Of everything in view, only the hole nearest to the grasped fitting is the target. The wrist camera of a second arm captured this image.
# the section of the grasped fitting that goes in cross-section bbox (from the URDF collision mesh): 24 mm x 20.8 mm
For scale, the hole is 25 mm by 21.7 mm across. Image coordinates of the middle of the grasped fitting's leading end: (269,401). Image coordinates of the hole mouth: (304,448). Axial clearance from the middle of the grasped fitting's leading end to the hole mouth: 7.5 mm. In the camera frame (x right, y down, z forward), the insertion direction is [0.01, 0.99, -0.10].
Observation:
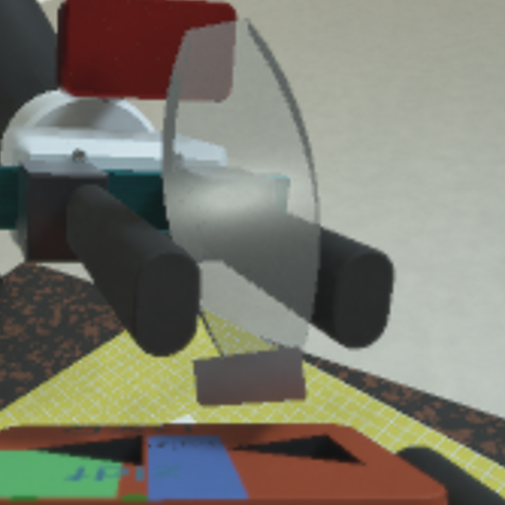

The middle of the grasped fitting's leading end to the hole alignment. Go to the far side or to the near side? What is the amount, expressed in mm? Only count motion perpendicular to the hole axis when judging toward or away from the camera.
Unclear from this view: somewhere between 8.0 mm to the near side and 3.0 mm to the far side. I'd look again from closer, or from another side.

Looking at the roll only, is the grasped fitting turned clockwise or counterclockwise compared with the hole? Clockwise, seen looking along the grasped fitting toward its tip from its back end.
Clockwise

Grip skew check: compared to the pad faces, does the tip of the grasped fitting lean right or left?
Right

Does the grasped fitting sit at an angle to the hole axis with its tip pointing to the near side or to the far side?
Near side

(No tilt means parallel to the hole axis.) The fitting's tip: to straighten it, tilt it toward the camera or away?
Away, by 7°.

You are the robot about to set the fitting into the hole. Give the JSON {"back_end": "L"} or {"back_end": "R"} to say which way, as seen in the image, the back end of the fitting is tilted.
{"back_end": "L"}

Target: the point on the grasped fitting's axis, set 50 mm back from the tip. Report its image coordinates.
(235,155)

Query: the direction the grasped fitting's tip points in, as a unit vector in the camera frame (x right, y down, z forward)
[0.09, 0.97, -0.24]

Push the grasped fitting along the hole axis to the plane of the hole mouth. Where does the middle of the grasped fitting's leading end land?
(271,441)
